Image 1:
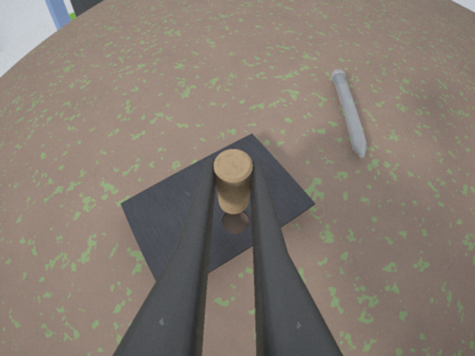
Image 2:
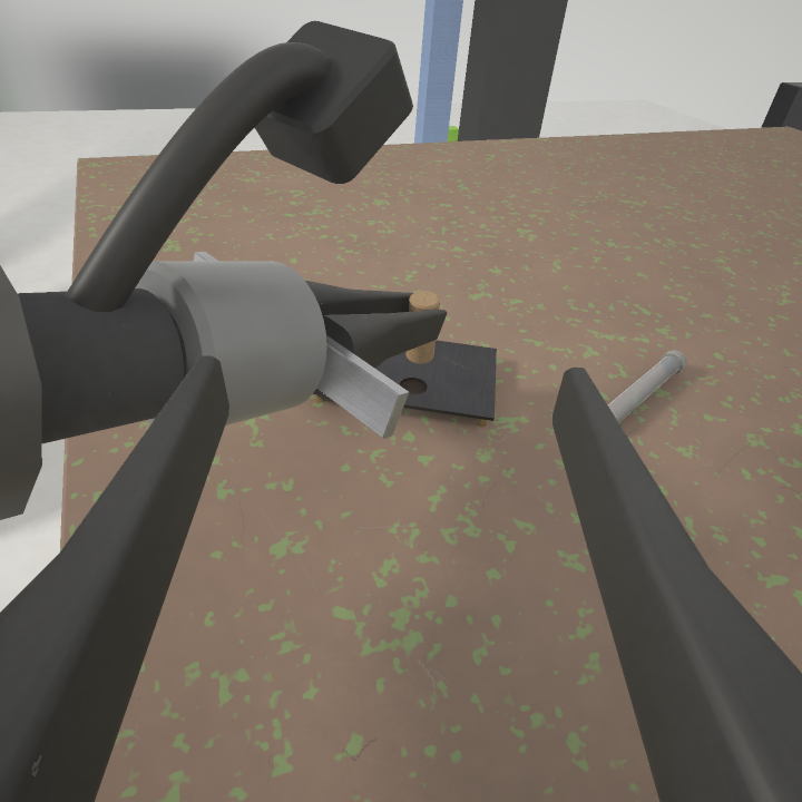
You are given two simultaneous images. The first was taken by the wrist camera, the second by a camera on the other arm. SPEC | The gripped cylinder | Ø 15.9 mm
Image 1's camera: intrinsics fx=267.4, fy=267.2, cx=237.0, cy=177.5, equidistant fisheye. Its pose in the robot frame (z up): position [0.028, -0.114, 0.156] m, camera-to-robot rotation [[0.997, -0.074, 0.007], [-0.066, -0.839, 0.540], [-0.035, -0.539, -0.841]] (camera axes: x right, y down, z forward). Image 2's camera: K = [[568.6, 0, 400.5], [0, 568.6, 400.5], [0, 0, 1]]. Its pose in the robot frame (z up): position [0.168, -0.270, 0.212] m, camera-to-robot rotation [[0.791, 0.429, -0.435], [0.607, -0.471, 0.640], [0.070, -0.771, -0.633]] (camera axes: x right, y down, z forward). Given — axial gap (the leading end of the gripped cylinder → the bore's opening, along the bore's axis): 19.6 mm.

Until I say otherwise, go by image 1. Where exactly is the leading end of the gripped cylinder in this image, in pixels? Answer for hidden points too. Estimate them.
[233, 200]

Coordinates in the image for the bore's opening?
[235, 221]

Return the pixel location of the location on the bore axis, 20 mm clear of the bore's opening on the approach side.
[233, 205]

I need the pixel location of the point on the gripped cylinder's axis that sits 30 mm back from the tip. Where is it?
[233, 173]

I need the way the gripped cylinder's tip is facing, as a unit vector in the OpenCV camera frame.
[-0.01, 0.47, 0.89]

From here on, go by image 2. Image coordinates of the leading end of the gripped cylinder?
[419, 355]

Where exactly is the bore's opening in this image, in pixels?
[413, 385]

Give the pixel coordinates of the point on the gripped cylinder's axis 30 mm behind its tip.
[423, 312]

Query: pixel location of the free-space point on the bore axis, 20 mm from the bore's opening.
[416, 357]

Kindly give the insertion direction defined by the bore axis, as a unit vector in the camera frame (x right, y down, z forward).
[-0.07, 0.77, 0.63]

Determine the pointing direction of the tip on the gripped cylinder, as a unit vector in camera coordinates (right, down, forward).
[-0.04, 0.71, 0.70]

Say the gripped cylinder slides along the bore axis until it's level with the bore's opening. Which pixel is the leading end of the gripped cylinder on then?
[416, 383]

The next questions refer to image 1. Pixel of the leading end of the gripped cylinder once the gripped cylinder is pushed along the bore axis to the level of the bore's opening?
[235, 215]

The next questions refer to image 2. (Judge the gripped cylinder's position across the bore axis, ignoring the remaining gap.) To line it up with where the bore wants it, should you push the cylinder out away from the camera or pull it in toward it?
Pull in

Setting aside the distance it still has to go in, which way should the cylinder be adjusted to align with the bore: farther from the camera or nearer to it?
Nearer

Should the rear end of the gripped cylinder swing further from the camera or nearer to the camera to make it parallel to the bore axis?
Further

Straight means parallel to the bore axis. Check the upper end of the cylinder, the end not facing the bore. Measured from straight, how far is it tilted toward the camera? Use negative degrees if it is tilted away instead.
5°

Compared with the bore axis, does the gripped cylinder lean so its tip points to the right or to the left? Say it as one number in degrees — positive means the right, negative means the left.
1

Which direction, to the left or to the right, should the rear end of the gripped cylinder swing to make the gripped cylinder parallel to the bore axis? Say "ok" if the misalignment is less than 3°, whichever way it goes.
ok
